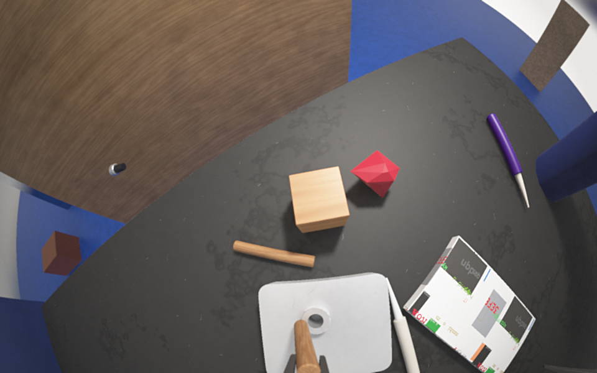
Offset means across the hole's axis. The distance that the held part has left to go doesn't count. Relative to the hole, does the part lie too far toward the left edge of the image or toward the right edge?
It lies too far toward the left edge.
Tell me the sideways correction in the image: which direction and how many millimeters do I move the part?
Right, 9 mm
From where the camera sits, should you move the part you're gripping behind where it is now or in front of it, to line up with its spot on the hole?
In front
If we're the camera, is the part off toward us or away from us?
away from us
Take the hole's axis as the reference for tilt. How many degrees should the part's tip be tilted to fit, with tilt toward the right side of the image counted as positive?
9°
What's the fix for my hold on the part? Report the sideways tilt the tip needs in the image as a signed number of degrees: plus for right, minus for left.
9°
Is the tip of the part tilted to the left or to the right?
The tip is tilted to the left.
